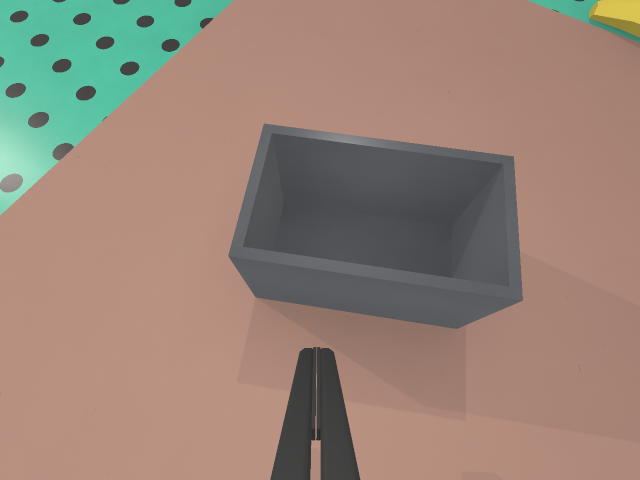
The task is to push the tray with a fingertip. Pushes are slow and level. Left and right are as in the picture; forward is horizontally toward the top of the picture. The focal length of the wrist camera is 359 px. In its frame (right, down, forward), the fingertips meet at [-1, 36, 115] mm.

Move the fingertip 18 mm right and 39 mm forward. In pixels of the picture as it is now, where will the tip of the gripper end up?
[365, 241]

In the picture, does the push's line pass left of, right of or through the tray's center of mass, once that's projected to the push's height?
Through it

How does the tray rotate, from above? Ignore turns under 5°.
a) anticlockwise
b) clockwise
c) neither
c
